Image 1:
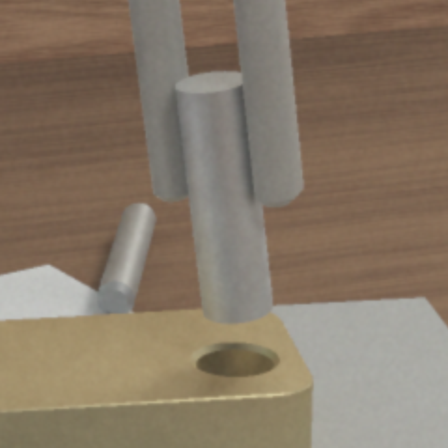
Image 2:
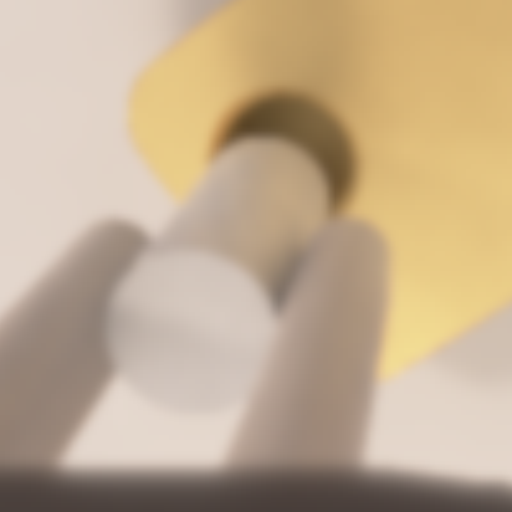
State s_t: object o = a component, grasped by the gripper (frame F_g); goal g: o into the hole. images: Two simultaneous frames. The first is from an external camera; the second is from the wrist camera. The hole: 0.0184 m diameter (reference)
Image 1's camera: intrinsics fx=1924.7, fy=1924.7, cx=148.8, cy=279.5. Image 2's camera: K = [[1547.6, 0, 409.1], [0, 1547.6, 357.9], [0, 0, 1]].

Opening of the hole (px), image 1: (234, 359)
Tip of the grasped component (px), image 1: (238, 309)
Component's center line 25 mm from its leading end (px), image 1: (226, 209)
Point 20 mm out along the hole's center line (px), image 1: (236, 279)
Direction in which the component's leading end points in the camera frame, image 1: [0.12, 0.92, 0.36]
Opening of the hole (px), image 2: (284, 164)
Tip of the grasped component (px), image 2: (265, 200)
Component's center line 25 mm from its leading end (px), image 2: (237, 251)
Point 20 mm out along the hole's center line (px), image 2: (250, 209)
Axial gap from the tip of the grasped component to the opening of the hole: 12.0 mm
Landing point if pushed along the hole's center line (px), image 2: (284, 174)
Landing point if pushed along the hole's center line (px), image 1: (237, 357)
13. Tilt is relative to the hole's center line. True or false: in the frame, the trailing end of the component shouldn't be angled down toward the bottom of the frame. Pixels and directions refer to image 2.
False
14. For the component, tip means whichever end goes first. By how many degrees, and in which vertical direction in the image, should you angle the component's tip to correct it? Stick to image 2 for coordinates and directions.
4° up
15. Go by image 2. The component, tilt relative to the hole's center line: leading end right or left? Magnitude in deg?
Left, 6°
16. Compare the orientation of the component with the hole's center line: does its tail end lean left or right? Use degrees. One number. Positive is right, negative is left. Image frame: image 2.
6
